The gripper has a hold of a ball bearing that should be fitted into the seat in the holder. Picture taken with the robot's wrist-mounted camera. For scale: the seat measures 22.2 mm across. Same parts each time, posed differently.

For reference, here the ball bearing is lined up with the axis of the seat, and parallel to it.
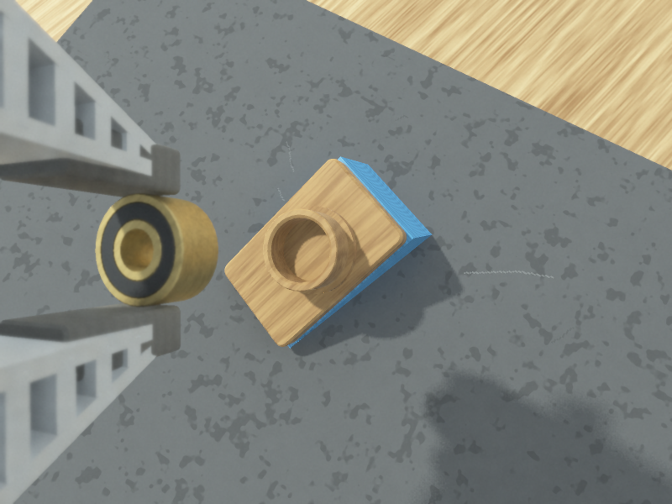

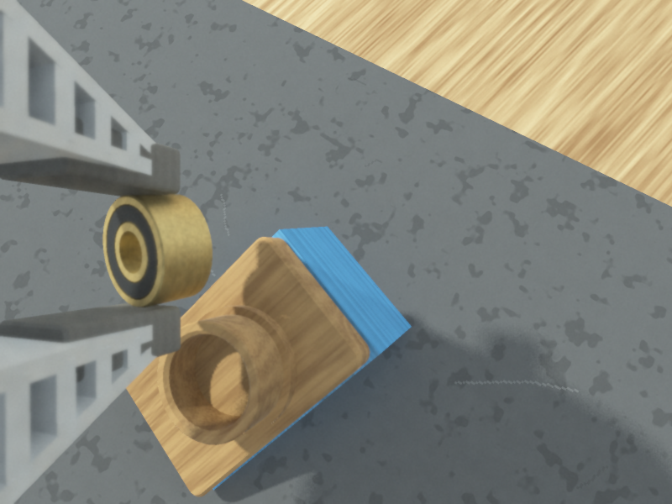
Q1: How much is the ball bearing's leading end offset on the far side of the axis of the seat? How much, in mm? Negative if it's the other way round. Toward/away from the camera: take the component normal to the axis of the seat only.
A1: -7.7

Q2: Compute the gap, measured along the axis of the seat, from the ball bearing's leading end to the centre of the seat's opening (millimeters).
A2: 9.0 mm

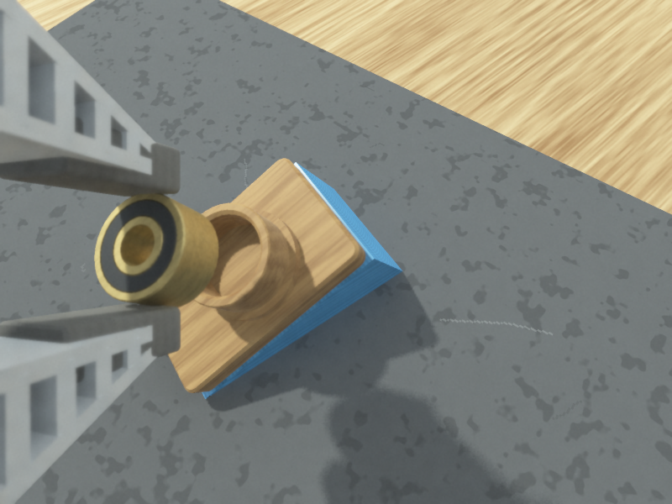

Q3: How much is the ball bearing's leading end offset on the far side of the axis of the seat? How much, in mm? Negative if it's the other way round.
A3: -5.4

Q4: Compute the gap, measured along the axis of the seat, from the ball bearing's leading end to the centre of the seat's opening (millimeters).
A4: 21.3 mm

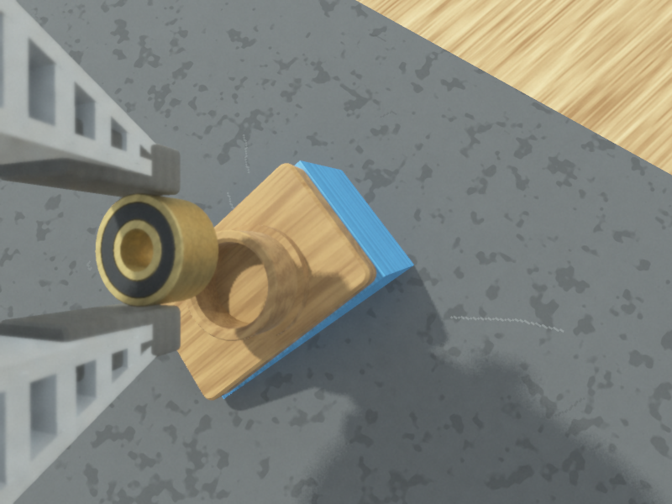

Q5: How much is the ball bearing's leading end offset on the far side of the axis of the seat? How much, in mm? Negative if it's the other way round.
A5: -1.2

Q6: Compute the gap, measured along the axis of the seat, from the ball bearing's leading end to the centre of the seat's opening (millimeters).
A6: 19.5 mm

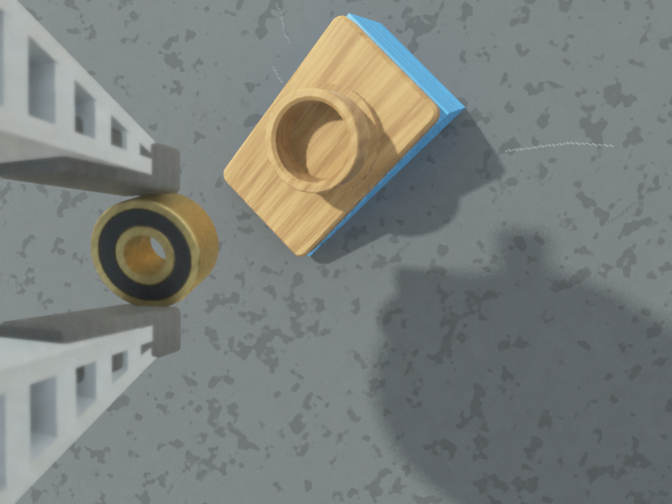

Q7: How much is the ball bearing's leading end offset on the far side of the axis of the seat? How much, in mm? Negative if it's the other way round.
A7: 18.3

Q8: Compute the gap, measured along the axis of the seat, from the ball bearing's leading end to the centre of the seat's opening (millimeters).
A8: 42.8 mm

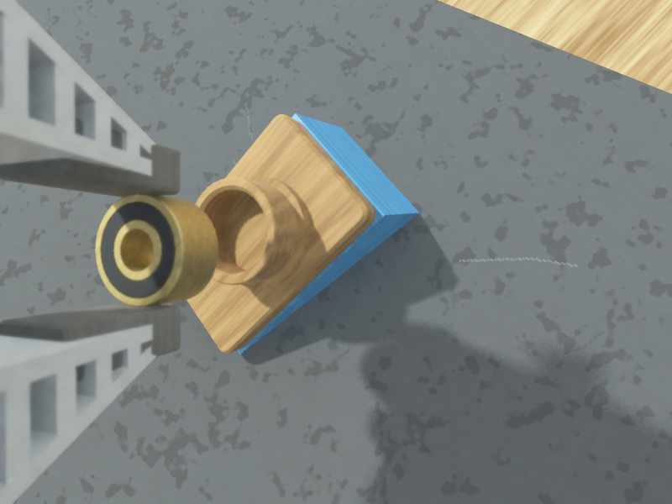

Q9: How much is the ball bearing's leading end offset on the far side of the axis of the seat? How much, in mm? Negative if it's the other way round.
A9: -4.1

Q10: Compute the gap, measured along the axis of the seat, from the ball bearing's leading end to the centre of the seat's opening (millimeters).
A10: 23.1 mm

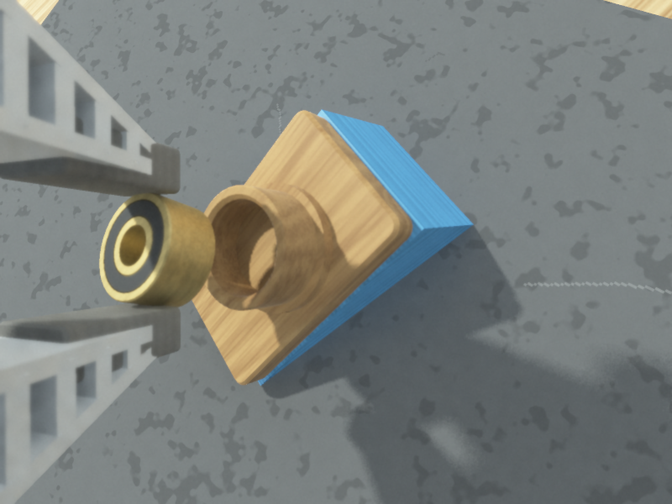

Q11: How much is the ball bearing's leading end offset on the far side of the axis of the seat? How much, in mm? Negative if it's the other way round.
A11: 4.9

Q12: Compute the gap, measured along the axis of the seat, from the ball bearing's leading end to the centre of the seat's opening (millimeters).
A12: 11.7 mm

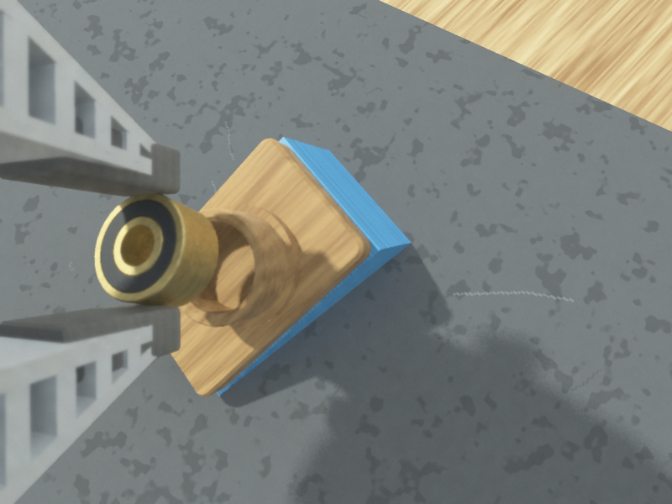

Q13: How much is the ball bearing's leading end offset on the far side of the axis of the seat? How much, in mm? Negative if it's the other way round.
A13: 0.0

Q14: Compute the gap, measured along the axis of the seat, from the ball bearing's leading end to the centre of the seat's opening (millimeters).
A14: 12.4 mm
